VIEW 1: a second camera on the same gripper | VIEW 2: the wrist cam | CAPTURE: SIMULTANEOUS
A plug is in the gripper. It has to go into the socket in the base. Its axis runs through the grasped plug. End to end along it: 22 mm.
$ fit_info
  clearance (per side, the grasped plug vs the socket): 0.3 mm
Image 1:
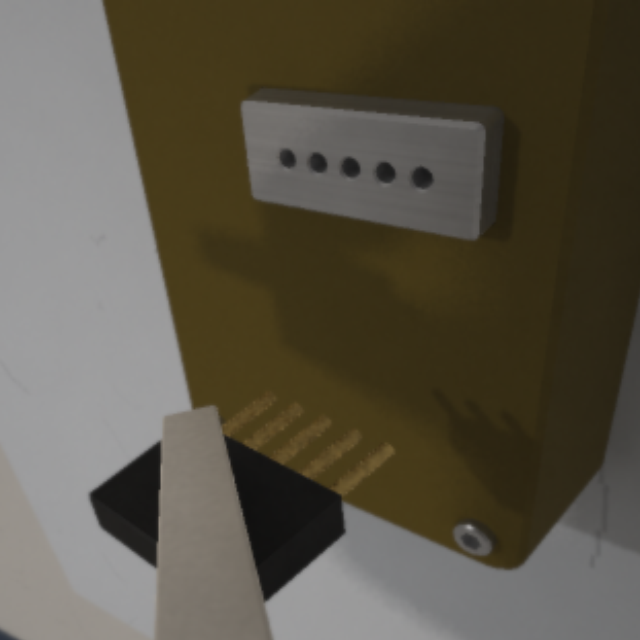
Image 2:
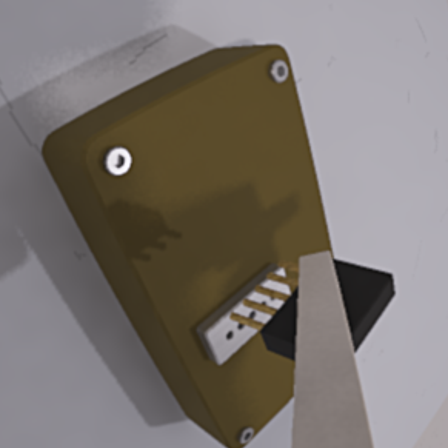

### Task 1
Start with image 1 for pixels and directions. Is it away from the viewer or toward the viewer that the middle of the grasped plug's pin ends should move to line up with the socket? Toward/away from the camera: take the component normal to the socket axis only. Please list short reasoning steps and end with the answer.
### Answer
Image 1: leading end at (325, 421), socket at (349, 169)
Image 2: leading end at (257, 288), socket at (252, 315)
Let g be the gap along the axis, d the offset away from image 1's camera, and s the offset downward in image 1
s ≈ 16.0 mm
In image 1 it looks 14.1 mm out along the axis: 0.68 g + 0.73 d - 0.1 s = 14.1
In image 2 it looks -1.3 mm out along the axis: 0.77 g - 0.18 d - 0.62 s = -1.3
Solving: g = 13.3 mm, d = 9.1 mm
Answer: toward
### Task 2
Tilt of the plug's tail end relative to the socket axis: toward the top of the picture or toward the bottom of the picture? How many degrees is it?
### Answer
up, 4°
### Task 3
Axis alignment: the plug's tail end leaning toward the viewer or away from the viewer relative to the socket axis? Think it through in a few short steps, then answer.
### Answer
If it were straight, the plug would be seen about 53° from end-on
It's seen about 57° from end-on
Its tail end leans 57 - 53 = 4° away from the viewer, so its leading end points toward the viewer
Answer: away
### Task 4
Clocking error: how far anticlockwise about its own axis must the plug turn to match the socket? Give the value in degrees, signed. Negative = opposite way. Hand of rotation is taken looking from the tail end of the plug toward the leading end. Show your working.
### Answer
Across its leading end, its midline runs from (266, 394) to (394, 451)
Matched to the socket, that would run from (266, 392) to (394, 453)
So it's rolled about 2° anticlockwise
Answer: -2
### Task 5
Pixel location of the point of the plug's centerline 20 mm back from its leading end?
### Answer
(170, 545)
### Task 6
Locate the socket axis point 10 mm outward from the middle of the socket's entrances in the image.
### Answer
(281, 223)
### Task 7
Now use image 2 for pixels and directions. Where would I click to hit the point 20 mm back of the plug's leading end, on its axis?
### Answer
(358, 320)
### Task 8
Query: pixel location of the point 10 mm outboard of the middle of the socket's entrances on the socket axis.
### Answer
(286, 332)
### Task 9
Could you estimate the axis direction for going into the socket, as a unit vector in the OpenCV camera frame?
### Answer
[-0.68, -0.32, 0.65]
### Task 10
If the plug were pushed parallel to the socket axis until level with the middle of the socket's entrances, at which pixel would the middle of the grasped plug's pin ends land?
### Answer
(209, 267)
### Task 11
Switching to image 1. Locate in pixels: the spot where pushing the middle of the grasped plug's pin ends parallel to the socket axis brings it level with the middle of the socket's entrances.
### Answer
(405, 344)
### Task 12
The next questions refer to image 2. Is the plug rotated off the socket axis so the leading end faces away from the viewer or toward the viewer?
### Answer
toward
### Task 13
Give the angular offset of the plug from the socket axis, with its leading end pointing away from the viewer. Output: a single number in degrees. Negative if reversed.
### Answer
-3
